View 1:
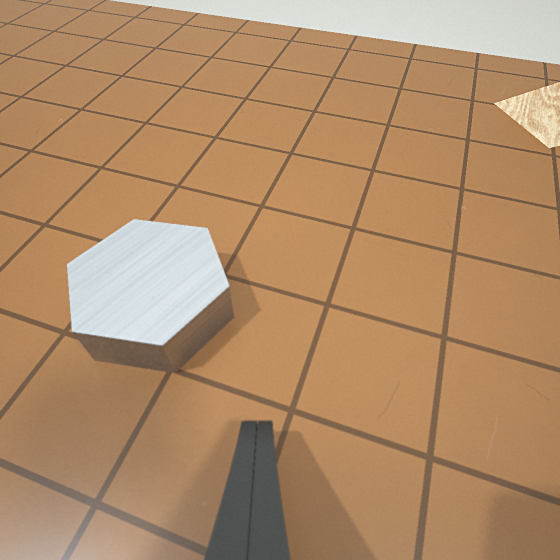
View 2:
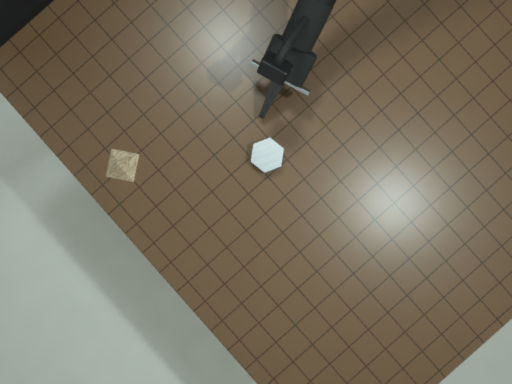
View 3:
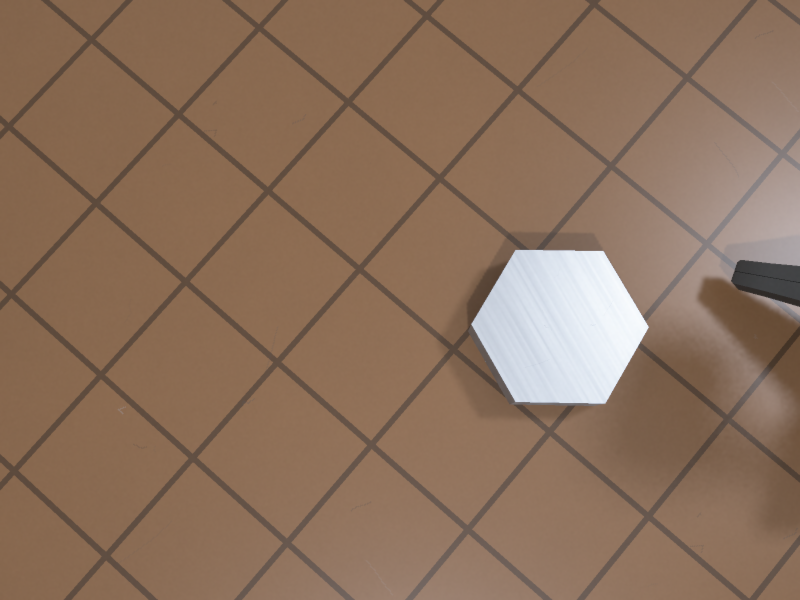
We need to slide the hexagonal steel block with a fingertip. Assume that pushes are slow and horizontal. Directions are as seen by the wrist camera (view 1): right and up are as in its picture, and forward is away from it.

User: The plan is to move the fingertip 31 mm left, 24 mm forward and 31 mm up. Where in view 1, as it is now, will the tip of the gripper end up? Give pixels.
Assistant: (171, 311)

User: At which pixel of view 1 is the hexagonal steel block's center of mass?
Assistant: (153, 291)

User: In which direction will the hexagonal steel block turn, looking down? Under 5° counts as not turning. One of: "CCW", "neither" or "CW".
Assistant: neither

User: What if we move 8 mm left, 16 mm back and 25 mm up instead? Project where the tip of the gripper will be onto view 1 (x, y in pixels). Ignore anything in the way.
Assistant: (219, 347)

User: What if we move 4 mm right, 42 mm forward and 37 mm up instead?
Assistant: (274, 292)
